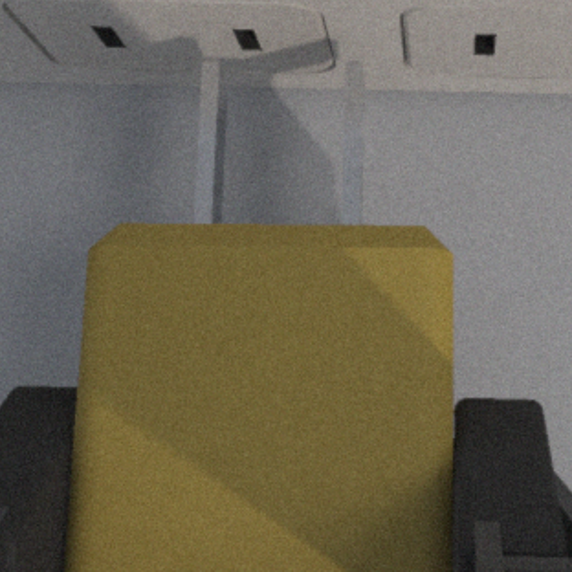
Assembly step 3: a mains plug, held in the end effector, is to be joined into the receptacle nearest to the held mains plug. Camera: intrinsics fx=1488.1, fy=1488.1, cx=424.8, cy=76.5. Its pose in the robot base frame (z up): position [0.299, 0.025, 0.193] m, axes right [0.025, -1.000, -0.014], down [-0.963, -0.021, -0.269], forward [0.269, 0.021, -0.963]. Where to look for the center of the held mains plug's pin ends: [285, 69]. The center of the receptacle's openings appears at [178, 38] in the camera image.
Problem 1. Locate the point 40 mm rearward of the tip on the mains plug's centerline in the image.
[268, 528]

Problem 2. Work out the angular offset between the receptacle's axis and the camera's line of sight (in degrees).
73 degrees

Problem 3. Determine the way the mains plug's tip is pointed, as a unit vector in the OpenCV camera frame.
[0.01, -0.96, 0.29]

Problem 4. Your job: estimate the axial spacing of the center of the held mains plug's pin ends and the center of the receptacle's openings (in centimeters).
0.3 cm

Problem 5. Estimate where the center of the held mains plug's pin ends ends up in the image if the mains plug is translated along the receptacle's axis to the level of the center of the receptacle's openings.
[287, 41]

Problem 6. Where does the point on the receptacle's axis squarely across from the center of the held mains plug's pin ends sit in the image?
[176, 66]

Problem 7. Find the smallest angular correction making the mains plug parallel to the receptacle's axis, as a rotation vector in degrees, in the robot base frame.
[0, -1, -1]

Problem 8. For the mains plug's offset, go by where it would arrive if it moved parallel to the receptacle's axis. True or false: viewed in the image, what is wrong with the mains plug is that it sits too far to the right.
True

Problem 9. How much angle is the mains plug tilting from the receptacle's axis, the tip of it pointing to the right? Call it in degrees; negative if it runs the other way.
-1

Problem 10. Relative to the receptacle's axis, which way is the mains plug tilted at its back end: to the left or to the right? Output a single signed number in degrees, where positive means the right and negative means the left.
1

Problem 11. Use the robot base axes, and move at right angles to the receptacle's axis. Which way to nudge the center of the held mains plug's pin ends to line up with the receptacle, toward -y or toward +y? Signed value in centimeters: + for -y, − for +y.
-1.0

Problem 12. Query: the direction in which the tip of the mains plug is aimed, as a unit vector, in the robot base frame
[1.00, 0.02, -0.03]

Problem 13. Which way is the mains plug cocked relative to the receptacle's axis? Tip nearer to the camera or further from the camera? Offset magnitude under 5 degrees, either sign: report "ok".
ok
